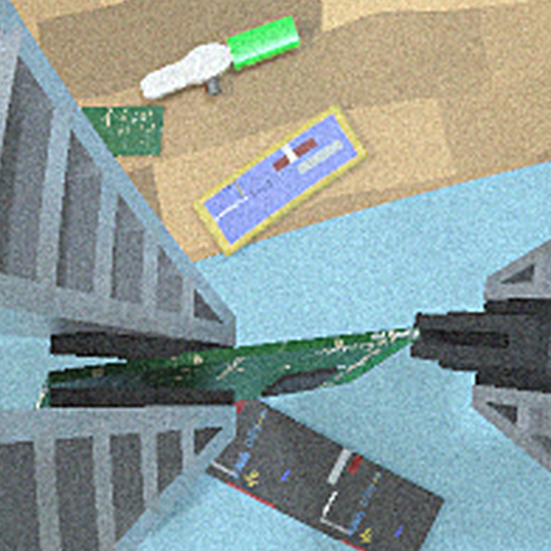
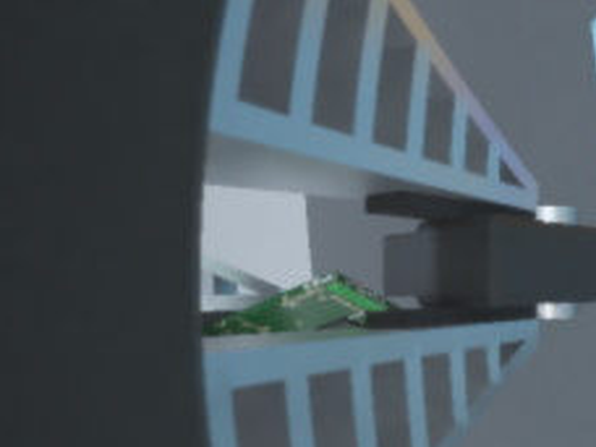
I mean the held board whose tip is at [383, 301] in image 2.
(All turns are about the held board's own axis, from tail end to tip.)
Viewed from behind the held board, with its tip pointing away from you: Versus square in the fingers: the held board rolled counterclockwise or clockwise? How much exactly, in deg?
counterclockwise, 17°
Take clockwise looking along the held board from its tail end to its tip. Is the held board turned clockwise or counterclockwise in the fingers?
counterclockwise
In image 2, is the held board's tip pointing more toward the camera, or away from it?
toward
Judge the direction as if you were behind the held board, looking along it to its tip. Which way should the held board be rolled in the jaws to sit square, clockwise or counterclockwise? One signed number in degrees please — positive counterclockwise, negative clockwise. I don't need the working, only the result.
-17
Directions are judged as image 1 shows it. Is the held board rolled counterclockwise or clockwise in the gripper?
counterclockwise
